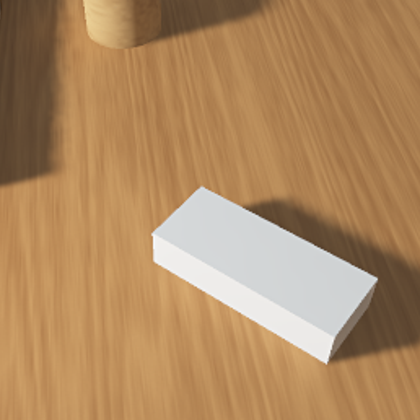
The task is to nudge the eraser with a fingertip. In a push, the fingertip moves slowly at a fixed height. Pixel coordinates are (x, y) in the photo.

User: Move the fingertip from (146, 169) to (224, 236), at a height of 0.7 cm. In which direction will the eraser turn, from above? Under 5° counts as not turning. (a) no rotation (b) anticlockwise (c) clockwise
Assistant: a
